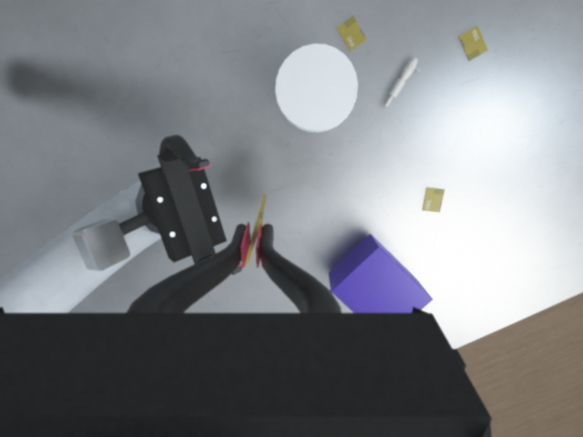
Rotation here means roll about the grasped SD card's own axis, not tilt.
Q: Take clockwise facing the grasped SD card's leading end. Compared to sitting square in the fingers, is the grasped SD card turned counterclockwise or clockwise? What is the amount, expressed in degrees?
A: 17 degrees counterclockwise
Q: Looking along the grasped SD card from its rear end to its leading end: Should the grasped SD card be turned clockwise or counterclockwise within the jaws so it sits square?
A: counterclockwise
